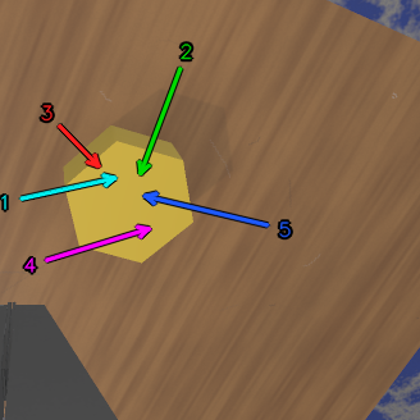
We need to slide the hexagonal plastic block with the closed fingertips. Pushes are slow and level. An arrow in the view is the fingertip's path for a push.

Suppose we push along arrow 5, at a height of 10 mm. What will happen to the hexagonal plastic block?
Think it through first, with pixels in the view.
The push goes from (267, 225) to (145, 196).
In the view, it goes mostly left.
The center of mass is at (126, 193).
The push's line passes through the center of mass.
Pushing left, through the center of mass, slides it with almost no turn.
Answer: It slides along with almost no turn.
